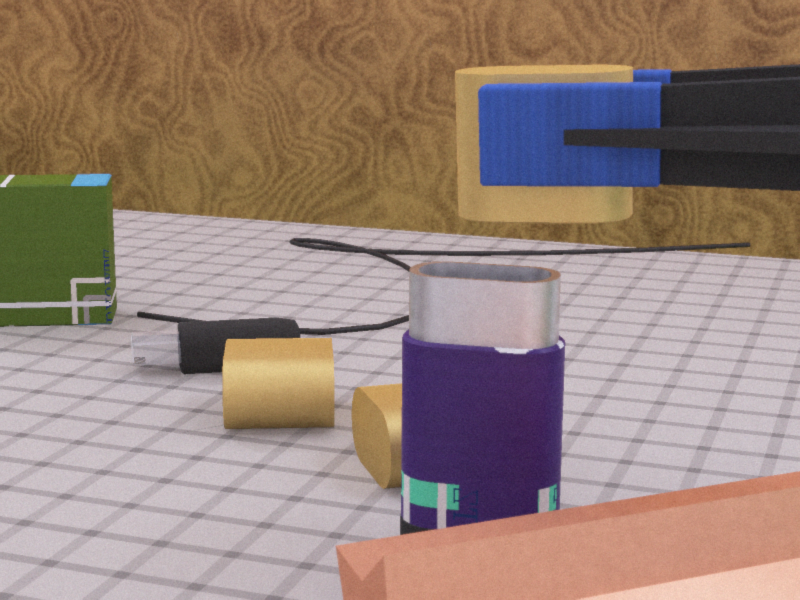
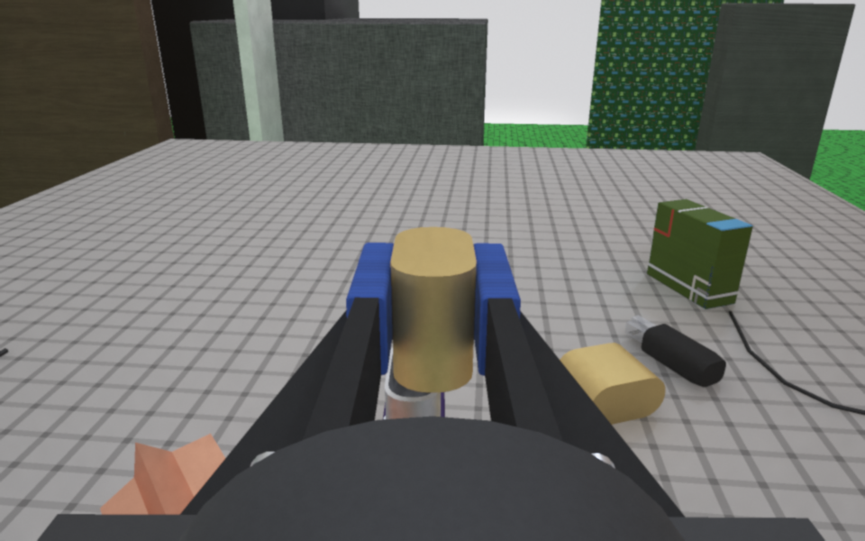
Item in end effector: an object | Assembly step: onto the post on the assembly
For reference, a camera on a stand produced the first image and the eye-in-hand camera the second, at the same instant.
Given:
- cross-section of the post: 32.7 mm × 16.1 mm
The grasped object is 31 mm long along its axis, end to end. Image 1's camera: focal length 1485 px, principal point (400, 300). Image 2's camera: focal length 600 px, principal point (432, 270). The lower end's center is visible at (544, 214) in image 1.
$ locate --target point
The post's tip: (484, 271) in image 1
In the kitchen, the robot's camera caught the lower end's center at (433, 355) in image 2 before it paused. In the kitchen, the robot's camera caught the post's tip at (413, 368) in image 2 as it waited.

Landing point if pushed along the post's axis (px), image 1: (543, 269)
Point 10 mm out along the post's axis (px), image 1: (485, 226)
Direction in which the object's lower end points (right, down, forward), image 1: [0.03, 0.97, 0.23]
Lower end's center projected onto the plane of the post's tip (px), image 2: (433, 392)

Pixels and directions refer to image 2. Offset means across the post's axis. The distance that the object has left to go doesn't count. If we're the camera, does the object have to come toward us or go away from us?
away from us

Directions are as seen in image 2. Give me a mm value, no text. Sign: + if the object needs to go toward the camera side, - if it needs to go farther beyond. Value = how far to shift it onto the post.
-12.0
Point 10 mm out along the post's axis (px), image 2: (413, 339)
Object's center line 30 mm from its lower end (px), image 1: (543, 74)
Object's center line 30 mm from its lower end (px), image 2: (433, 252)

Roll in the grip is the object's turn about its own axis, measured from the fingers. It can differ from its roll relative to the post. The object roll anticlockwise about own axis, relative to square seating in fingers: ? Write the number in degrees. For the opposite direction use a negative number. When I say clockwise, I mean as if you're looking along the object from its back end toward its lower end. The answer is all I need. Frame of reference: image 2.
0

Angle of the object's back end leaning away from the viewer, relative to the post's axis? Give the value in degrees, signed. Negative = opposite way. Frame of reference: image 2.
+2

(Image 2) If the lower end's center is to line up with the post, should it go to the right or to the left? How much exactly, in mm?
Left, 5.5 mm
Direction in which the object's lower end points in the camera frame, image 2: [0.00, 0.93, 0.37]

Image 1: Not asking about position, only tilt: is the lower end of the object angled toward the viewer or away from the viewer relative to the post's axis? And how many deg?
0°
